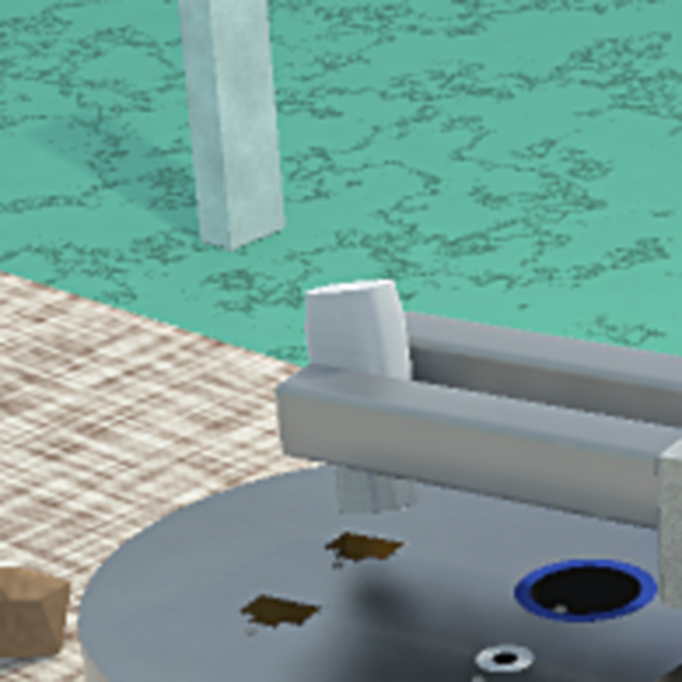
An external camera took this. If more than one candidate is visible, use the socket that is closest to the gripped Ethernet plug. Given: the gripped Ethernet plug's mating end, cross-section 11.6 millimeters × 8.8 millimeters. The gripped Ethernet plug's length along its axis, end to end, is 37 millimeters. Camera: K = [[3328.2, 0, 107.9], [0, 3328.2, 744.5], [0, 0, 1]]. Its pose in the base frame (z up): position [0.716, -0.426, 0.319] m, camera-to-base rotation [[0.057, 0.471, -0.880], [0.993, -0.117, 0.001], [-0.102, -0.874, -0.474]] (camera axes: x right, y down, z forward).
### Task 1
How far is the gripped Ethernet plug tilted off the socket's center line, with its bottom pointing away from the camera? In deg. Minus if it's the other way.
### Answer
-15
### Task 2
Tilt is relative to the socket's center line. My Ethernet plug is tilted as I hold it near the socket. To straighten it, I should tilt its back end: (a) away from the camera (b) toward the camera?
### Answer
b
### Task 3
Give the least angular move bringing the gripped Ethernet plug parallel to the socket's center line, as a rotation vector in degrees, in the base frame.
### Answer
[-2, 16, 0]
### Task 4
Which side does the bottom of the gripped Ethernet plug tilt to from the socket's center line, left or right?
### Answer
Right
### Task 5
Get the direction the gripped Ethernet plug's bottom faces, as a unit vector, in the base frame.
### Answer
[0.27, 0.04, -0.96]
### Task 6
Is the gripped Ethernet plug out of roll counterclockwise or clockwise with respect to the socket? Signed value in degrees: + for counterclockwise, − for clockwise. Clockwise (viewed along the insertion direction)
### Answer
-1
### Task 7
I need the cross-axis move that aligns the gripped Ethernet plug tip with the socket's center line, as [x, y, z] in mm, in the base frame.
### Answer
[-2.3, -2.7, 0.0]
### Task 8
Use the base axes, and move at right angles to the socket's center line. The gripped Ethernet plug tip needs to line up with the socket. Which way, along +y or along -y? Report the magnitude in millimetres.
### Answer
-y, 2.7 mm
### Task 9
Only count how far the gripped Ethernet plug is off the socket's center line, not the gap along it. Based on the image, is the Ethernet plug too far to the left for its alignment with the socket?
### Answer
No
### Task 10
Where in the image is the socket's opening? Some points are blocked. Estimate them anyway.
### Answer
[364, 545]
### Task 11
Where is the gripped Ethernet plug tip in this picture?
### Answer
[379, 507]
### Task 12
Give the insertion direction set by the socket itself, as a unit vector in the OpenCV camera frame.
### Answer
[0.10, 0.87, 0.47]
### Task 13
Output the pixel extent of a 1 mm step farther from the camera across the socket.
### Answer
2.5
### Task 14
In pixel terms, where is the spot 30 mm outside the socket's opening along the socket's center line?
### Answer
[352, 381]
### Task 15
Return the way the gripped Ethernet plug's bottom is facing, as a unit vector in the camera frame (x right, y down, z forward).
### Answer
[0.15, 0.96, 0.22]
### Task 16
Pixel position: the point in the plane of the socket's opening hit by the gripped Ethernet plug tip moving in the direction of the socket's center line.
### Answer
[382, 549]
